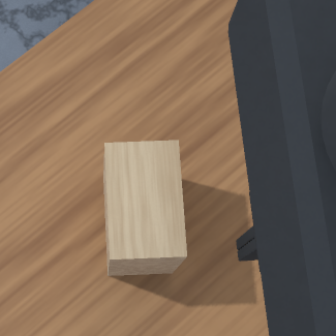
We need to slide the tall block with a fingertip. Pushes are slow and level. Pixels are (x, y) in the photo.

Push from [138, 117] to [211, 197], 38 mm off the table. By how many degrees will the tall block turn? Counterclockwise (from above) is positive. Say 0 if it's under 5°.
-40
